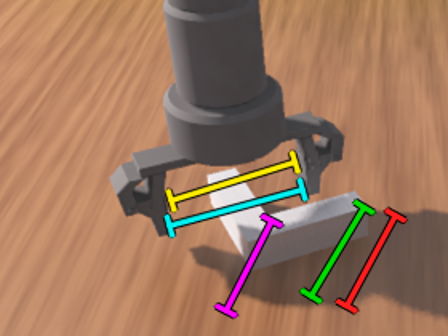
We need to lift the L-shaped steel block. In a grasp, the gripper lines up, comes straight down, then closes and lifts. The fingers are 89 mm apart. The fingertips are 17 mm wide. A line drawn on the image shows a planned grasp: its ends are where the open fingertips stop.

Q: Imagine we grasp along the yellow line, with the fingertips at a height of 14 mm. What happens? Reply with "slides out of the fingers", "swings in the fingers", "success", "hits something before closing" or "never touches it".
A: swings in the fingers
